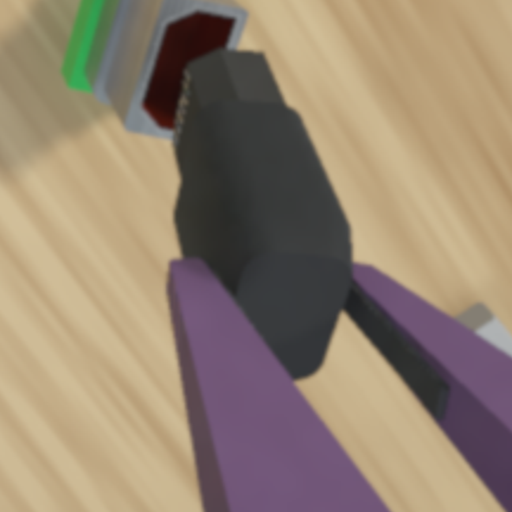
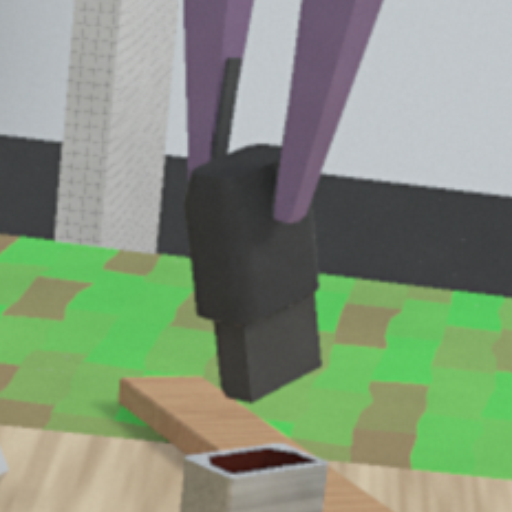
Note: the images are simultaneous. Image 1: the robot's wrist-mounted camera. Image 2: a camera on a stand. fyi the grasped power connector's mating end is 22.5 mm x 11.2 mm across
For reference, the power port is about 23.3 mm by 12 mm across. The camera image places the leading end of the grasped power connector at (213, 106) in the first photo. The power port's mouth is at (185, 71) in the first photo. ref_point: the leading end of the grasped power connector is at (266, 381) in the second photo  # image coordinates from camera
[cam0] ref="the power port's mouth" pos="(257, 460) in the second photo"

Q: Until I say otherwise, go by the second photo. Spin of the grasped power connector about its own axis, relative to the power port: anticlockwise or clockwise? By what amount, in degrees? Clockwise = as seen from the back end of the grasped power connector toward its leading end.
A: Anticlockwise, 10°
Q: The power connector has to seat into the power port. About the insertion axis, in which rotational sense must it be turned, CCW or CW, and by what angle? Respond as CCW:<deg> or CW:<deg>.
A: CW:10
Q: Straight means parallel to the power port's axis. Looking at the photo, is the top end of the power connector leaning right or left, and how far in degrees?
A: Left, 11°
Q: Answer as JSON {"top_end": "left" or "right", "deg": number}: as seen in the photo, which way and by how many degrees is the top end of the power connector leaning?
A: {"top_end": "left", "deg": 11}
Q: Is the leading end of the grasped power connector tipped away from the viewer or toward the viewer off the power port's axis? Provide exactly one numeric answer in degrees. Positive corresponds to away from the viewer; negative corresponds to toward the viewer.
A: +6
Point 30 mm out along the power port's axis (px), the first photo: (241, 143)
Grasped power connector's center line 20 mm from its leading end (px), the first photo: (239, 184)
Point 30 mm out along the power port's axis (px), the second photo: (272, 318)
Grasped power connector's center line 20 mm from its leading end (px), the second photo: (257, 288)
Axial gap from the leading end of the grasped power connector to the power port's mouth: 16.8 mm
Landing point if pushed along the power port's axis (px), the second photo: (257, 459)
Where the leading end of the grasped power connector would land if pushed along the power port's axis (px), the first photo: (184, 69)
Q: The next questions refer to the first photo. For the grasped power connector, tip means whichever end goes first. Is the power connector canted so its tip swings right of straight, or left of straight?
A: Right
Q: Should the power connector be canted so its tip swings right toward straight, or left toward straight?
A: Left
